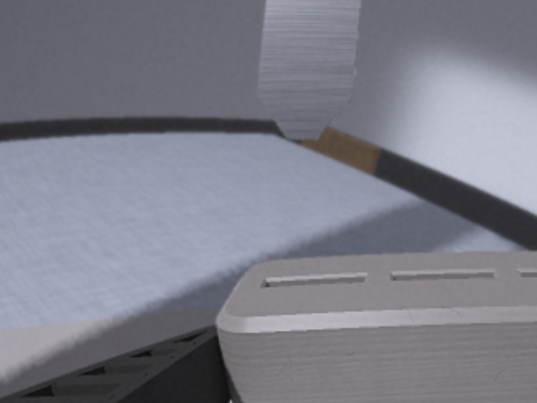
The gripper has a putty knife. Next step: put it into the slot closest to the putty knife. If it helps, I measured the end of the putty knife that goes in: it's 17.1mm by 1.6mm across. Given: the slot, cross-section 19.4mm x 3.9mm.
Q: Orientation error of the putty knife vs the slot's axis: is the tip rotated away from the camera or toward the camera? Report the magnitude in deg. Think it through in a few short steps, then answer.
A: If it were straight, the putty knife would be seen about 83° from end-on
It's seen about 95° from end-on
Its back end leans 95 - 83 = 12° away from the camera, so its tip points toward the camera
Answer: 12° toward
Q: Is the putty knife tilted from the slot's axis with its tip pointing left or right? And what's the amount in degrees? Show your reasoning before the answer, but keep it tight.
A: Tip at (301, 139)
20 mm back along its center line: (310, 32)
If it were straight, that would be at (295, 29)
The difference has a component of 15.0 px right
At about 5.73 px/mm, that's 15.0 / 5.73 = 2.6 mm
Its back end leans asin(2.6 / 20) = 7° that way, so its tip points left
Answer: 7° left
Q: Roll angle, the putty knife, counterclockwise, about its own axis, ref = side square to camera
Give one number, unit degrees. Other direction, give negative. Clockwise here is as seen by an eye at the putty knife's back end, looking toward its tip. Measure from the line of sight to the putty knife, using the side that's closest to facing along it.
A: -8
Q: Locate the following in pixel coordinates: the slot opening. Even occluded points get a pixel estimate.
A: (314, 279)
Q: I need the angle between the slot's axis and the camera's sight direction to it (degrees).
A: 69
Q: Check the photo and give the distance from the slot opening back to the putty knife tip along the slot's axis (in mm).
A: 26.9
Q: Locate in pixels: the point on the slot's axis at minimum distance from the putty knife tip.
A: (302, 139)
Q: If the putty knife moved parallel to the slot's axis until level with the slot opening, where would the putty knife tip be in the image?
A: (313, 278)
